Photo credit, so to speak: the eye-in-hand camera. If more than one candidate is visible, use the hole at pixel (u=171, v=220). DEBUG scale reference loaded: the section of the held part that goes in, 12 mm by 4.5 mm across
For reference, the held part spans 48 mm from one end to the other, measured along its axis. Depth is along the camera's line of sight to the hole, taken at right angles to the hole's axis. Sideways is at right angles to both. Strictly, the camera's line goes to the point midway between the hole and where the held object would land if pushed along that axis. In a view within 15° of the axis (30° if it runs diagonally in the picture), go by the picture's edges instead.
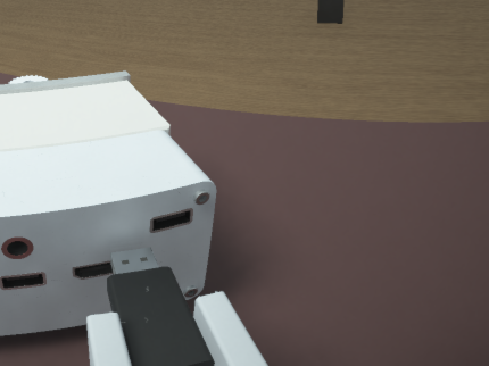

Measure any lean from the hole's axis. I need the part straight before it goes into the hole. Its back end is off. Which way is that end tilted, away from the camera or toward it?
Toward the camera.

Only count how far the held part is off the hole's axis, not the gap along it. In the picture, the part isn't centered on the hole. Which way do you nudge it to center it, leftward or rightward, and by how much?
Rightward, 16 mm

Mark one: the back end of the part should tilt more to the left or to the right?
right
